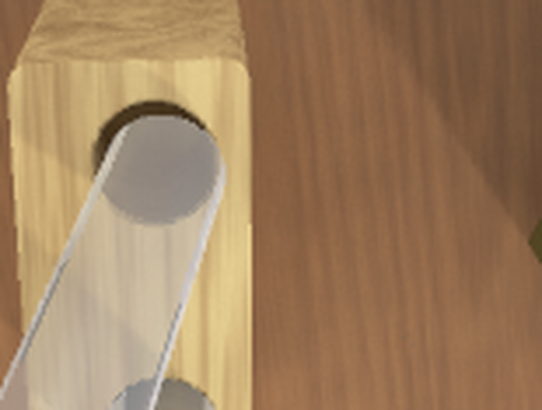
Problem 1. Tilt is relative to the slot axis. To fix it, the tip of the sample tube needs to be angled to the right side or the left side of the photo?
It needs to be angled to the left side.
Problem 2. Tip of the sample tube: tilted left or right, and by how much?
Right by 9°
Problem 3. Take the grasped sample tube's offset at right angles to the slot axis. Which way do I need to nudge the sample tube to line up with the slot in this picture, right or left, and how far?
Left, 2.3 mm
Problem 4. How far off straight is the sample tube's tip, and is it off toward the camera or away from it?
14°, toward the camera
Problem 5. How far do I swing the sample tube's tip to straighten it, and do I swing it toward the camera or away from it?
14°, away from the camera
